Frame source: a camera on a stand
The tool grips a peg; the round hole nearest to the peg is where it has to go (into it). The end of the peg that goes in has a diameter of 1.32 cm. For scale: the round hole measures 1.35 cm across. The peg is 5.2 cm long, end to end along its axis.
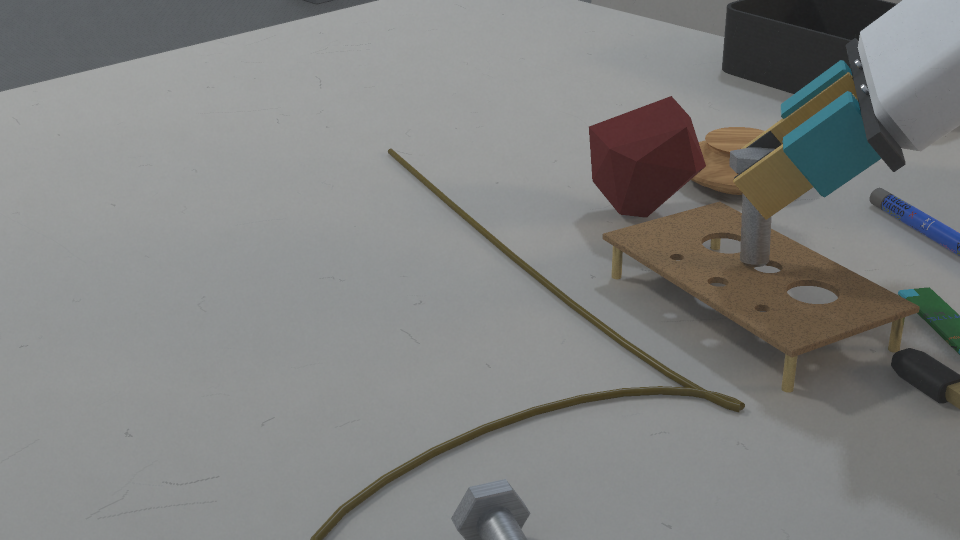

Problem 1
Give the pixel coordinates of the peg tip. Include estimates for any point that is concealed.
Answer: (754, 263)

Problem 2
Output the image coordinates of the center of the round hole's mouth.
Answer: (767, 266)

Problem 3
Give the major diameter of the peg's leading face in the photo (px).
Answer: 22

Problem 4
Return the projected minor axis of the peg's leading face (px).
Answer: 6

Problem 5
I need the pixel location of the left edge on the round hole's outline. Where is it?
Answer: (752, 264)

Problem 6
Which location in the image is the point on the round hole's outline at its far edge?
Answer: (768, 260)

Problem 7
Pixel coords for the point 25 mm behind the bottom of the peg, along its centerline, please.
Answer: (756, 211)

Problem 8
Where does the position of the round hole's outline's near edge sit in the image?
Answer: (766, 272)

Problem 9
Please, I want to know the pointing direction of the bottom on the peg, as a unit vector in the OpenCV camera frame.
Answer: [0.02, 0.95, 0.30]

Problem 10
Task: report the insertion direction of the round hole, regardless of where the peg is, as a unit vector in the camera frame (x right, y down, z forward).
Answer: [0.01, 0.89, 0.45]

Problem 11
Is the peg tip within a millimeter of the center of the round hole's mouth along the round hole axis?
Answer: Yes

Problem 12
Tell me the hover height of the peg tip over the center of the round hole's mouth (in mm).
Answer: 0.9

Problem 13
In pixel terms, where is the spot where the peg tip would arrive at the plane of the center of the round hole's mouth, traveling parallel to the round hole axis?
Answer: (754, 265)

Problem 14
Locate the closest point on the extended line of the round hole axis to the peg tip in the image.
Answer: (767, 264)

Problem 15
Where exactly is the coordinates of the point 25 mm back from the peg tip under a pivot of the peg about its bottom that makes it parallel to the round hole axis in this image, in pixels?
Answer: (759, 214)

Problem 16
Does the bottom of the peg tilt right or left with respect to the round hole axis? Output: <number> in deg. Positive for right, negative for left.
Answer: 3.1

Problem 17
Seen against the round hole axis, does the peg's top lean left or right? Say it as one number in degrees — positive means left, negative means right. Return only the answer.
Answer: 3.1

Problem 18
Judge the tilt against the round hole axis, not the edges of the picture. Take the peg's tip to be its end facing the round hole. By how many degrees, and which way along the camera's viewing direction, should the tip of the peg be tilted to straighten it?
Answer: 8.9° away from the camera

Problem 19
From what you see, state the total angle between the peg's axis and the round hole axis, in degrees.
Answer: 9.4
